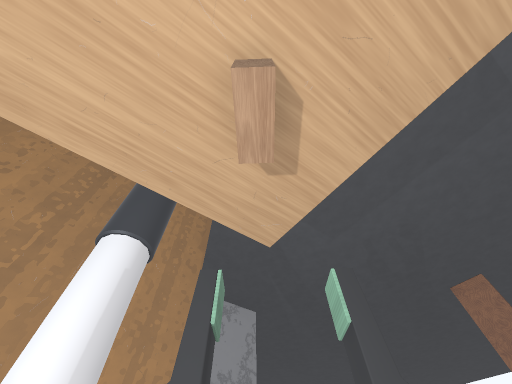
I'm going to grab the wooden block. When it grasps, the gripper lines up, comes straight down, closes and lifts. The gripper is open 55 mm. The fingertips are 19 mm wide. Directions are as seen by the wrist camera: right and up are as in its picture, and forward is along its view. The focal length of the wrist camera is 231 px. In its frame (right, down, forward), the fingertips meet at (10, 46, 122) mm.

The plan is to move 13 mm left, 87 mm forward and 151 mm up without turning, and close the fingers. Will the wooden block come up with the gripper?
Yes

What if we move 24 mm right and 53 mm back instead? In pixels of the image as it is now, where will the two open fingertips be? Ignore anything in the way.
(279, 347) and (463, 345)

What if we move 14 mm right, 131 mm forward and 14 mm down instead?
(253, 247) and (303, 246)

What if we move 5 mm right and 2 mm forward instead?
(233, 278) and (335, 277)

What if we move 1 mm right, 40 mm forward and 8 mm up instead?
(233, 246) and (311, 245)
